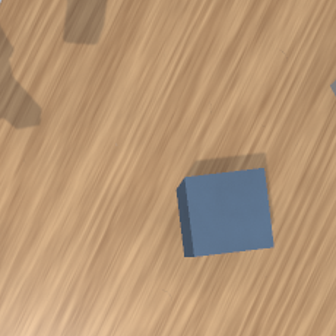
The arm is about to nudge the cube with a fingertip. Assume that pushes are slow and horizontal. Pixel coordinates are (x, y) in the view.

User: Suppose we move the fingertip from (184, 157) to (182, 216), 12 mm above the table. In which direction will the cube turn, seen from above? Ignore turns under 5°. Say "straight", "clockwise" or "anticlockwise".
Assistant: anticlockwise
